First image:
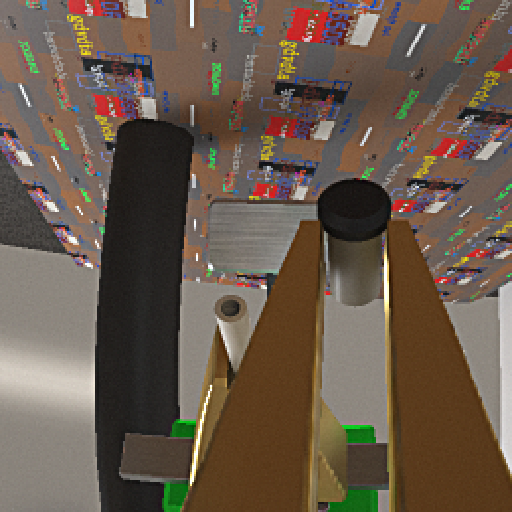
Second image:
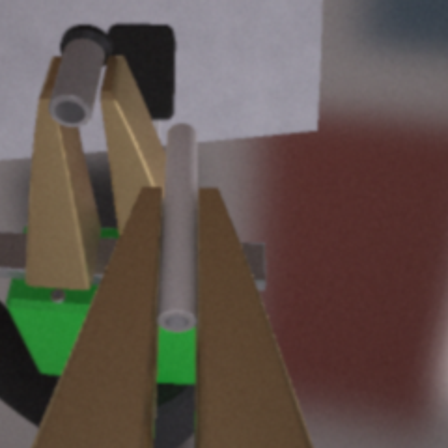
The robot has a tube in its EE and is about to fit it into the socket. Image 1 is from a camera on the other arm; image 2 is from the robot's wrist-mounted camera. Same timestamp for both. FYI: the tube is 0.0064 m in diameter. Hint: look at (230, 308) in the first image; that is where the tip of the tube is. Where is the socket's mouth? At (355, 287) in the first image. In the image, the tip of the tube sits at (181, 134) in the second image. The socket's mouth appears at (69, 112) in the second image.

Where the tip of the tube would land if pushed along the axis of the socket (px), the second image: (182, 128)
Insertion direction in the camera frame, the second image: [0.08, -0.70, 0.71]
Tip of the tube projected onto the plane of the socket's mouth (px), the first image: (229, 302)
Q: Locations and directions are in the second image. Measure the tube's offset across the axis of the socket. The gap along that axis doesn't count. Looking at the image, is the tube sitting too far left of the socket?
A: No
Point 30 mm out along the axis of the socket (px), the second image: (42, 226)
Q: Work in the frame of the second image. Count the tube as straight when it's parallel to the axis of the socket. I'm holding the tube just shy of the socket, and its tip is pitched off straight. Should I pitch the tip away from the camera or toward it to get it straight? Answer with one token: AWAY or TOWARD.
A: TOWARD
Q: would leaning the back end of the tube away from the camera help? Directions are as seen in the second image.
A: yes
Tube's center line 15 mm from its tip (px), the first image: (239, 340)
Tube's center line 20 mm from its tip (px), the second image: (180, 202)
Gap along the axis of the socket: 0.20 cm
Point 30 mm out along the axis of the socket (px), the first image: (355, 363)
